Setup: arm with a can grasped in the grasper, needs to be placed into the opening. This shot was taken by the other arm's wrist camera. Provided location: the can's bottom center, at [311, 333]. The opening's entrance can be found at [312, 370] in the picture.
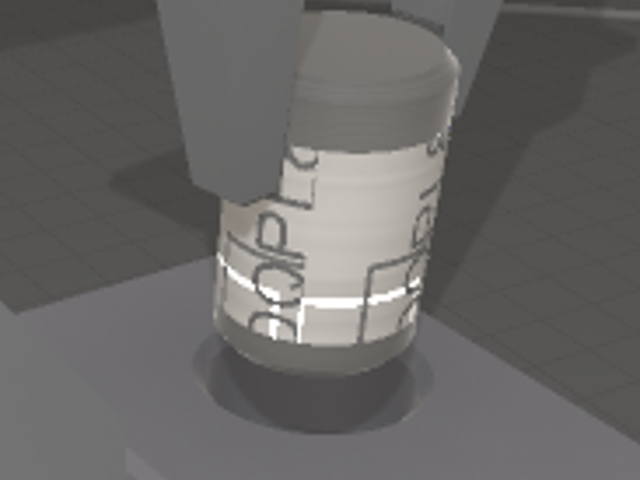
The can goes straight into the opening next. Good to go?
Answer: Yes. It's lined up and straight, so slide it straight in.
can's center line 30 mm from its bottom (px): [338, 120]
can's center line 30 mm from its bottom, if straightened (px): [338, 120]
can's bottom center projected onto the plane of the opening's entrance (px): [307, 367]
